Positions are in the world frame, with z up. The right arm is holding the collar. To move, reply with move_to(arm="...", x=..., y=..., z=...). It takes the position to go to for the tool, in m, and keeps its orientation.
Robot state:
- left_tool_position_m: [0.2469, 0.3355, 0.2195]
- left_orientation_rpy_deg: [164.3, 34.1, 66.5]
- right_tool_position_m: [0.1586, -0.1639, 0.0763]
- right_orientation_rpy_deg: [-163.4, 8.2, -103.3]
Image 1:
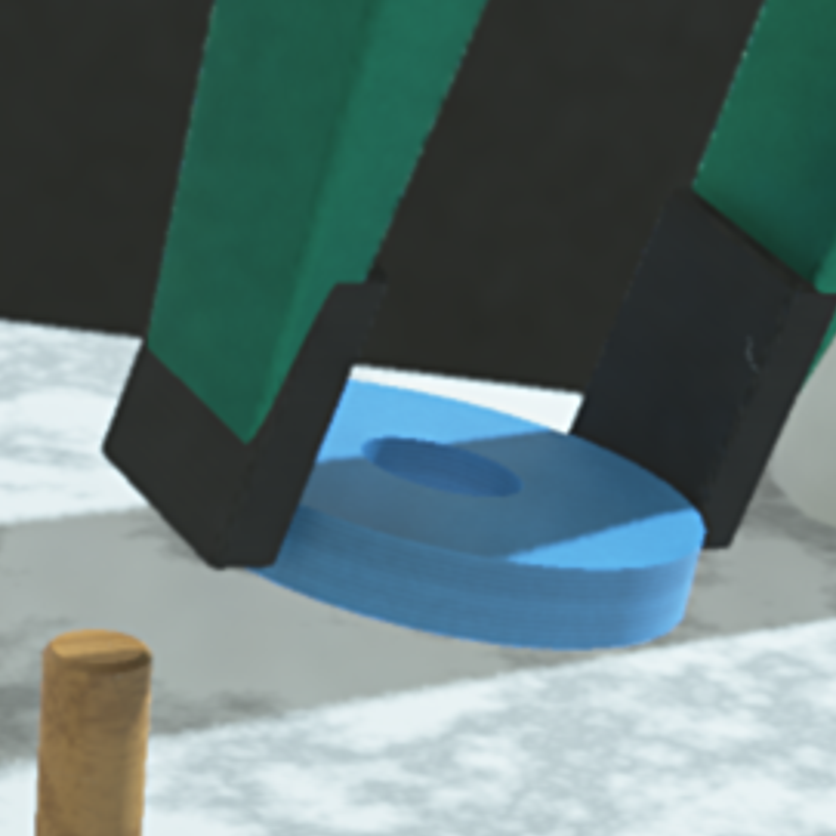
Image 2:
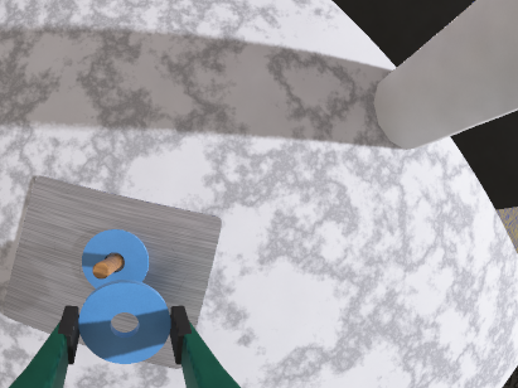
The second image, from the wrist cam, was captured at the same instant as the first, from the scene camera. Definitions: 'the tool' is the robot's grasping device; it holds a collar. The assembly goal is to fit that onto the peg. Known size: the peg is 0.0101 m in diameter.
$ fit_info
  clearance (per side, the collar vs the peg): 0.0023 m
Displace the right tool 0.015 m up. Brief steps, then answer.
Now at [0.1586, -0.1639, 0.0763]
Move by [0.0000, 0.0000, 0.0150]
x: 0.1586 + 0.0000 = 0.1586
y: -0.1639 + 0.0000 = -0.1639
z: 0.0763 + 0.0150 = 0.0913
So: move_to(arm="right", x=0.1586, y=-0.1639, z=0.0913)
